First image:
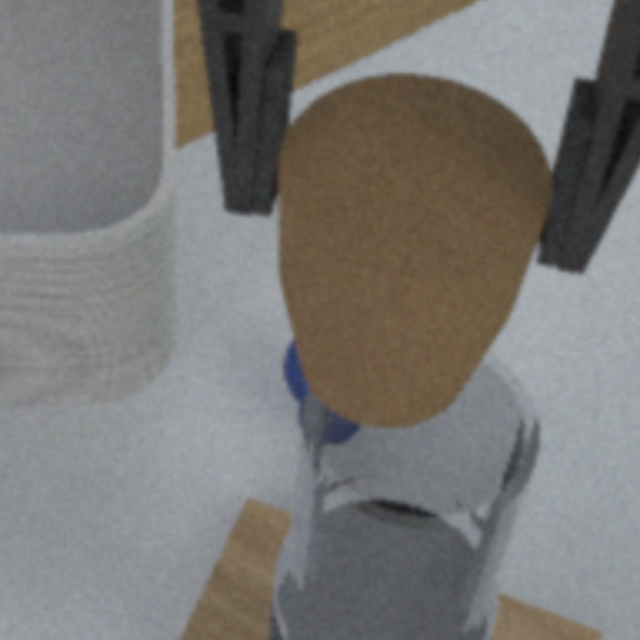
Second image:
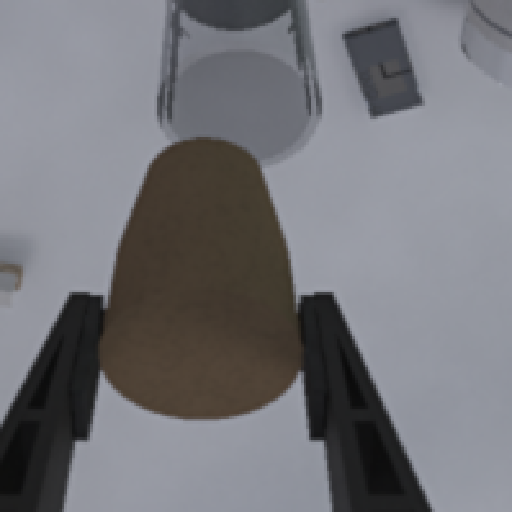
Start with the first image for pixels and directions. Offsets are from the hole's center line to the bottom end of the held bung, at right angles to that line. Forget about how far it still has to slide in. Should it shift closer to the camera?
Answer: No

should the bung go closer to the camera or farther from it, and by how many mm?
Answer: farther from the camera, 2.4 mm

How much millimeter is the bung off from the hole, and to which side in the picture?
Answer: 6.5 mm to the left

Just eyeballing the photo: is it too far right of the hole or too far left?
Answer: It's too far left.

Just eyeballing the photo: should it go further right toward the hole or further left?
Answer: It should go further right.
